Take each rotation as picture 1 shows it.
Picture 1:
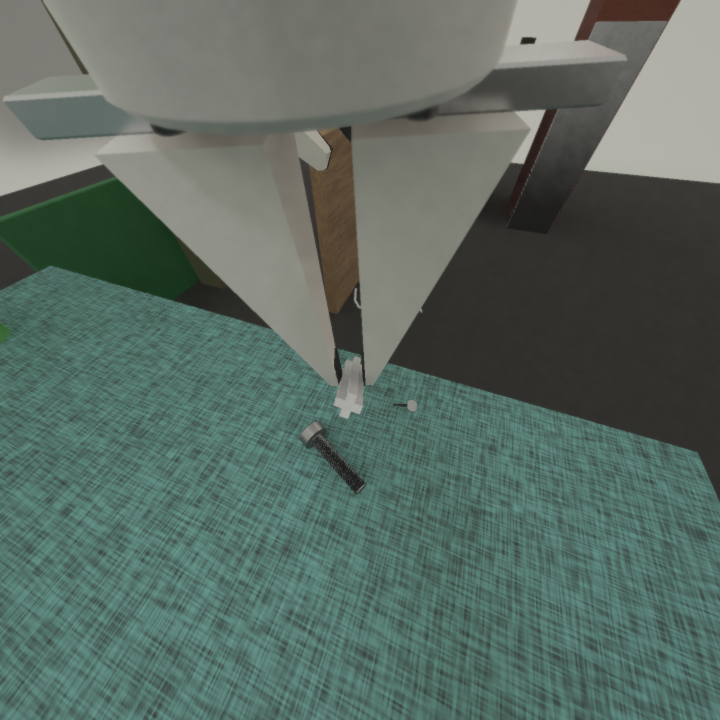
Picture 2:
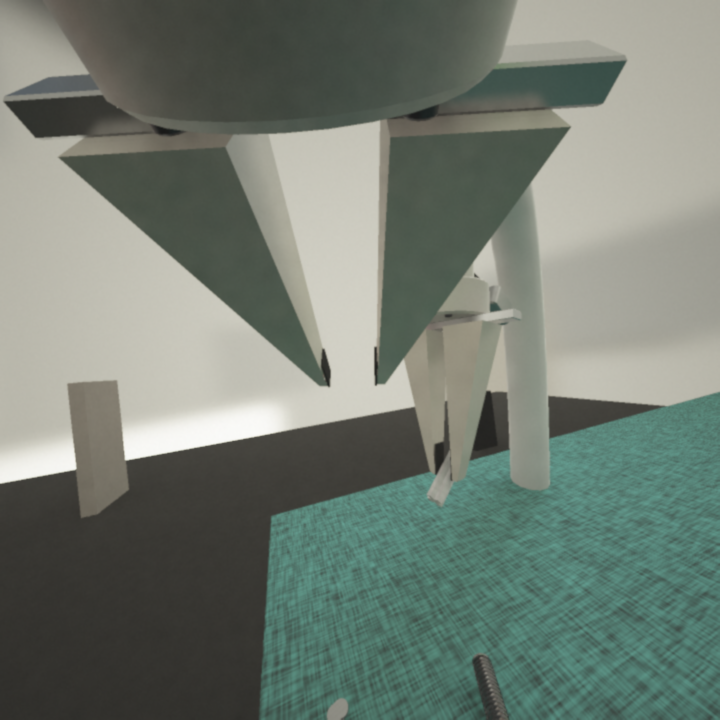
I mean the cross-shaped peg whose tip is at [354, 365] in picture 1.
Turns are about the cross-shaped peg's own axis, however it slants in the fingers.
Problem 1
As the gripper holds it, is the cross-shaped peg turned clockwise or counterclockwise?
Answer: clockwise
